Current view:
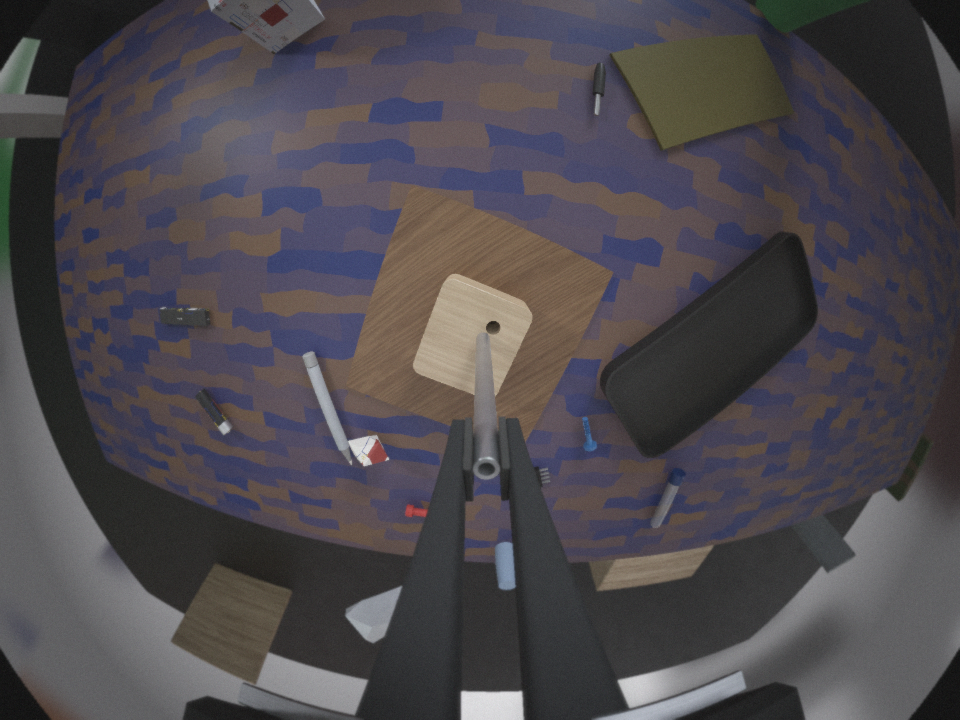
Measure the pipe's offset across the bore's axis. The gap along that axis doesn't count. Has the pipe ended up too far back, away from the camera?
Yes
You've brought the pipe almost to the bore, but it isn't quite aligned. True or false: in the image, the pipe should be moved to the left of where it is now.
False
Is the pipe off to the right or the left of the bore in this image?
The left
